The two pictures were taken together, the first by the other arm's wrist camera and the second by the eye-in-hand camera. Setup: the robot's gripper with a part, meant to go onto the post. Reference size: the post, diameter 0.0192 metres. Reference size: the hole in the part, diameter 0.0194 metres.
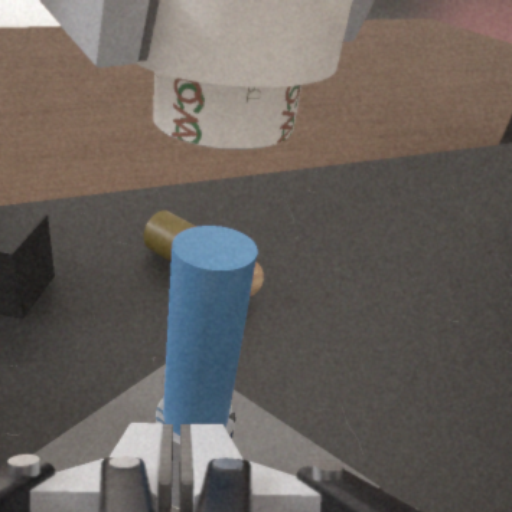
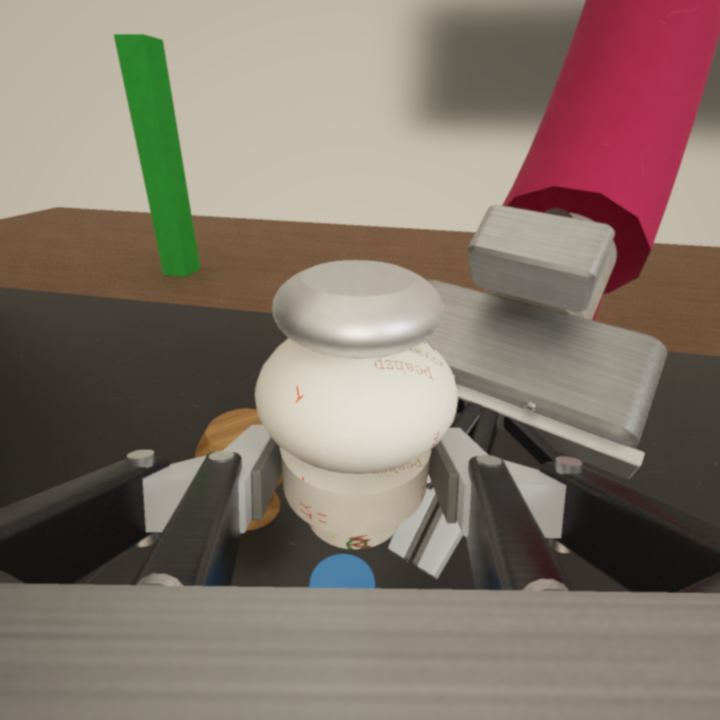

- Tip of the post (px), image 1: [214, 246]
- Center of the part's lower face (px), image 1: [223, 123]
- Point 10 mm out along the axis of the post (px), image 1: [219, 206]
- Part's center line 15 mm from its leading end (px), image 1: [232, 31]
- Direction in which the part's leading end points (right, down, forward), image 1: [-0.06, 0.76, 0.65]
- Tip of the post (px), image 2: [342, 582]
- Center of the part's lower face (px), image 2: [354, 508]
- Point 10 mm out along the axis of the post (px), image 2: [342, 560]
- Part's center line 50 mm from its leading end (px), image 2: [357, 340]
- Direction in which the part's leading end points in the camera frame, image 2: [-0.02, 0.87, 0.48]
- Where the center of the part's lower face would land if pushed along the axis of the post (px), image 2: [353, 575]
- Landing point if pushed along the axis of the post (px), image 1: [208, 255]

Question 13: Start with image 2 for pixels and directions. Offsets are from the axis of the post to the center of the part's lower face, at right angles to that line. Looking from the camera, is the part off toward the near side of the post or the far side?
Far side

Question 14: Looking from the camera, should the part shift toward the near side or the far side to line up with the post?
Near side

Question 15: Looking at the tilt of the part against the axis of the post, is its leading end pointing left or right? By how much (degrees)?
0°
